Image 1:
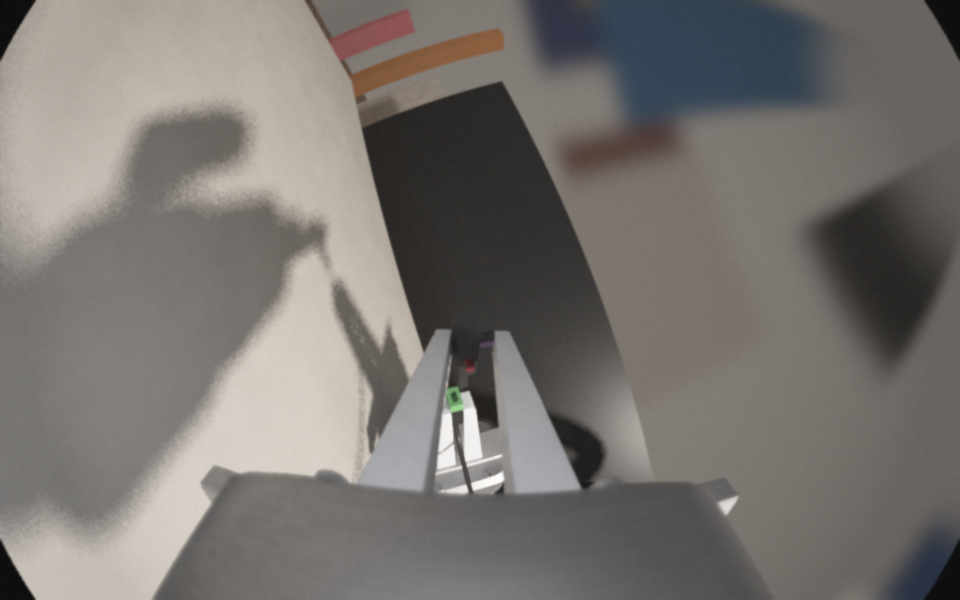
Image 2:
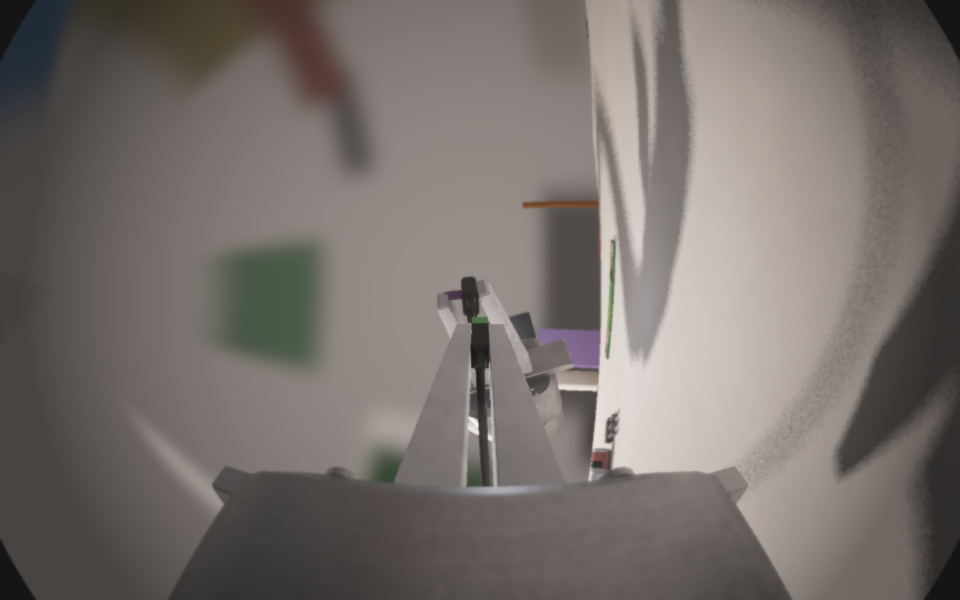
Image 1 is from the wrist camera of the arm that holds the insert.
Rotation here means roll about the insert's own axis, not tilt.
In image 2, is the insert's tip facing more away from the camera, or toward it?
toward
